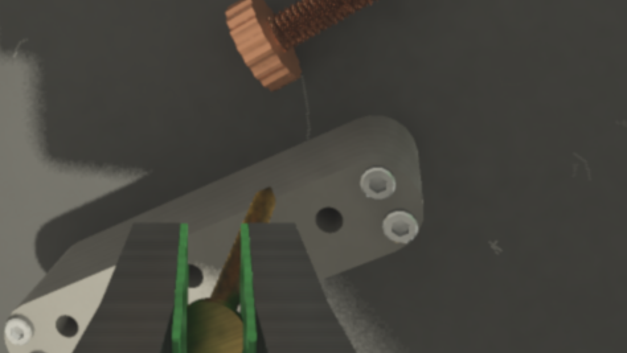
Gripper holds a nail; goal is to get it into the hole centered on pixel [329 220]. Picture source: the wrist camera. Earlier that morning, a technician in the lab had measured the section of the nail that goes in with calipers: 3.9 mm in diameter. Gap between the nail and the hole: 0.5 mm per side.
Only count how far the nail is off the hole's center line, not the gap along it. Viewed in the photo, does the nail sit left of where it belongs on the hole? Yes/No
Yes
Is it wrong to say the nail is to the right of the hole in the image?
Yes
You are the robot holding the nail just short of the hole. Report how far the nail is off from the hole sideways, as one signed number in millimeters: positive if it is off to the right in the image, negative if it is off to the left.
-11.6 mm
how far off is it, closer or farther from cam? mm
closer, 2.5 mm
